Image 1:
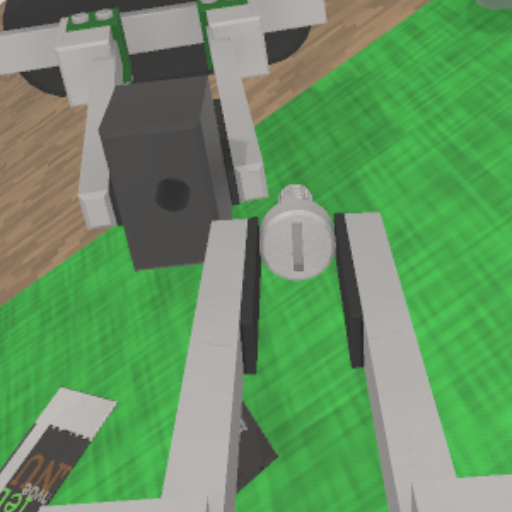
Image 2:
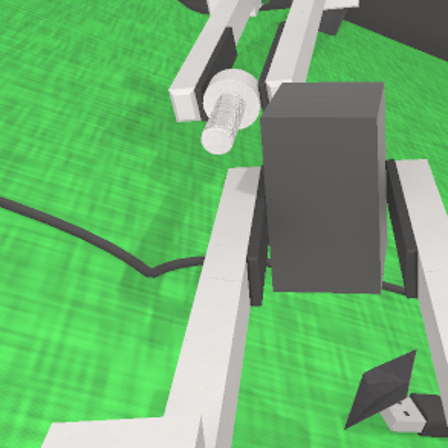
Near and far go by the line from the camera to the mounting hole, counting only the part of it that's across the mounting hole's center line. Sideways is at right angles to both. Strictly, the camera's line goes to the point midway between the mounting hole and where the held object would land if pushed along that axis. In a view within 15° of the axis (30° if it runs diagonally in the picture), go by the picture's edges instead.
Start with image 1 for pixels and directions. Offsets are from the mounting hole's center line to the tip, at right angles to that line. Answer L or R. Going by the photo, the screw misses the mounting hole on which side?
R

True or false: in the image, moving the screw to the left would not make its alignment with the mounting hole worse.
True

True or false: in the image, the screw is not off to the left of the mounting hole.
True

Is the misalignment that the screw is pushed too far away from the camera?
No

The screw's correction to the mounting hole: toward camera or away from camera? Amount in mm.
Away from camera, 7 mm.

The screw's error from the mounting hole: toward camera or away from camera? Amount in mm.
Toward camera, 7 mm.

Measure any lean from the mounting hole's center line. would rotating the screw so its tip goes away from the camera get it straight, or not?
no
